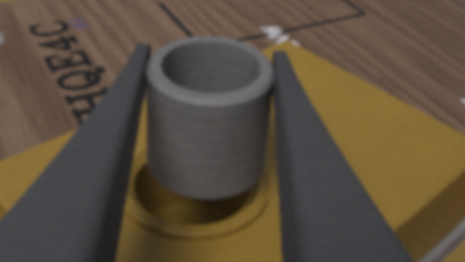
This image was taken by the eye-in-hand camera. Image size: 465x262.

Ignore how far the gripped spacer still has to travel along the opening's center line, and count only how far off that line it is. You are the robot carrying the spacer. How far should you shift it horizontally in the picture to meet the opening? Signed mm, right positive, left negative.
-2.8 mm

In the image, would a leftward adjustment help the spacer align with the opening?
Yes

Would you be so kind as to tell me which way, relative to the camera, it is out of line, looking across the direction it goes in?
Toward the camera
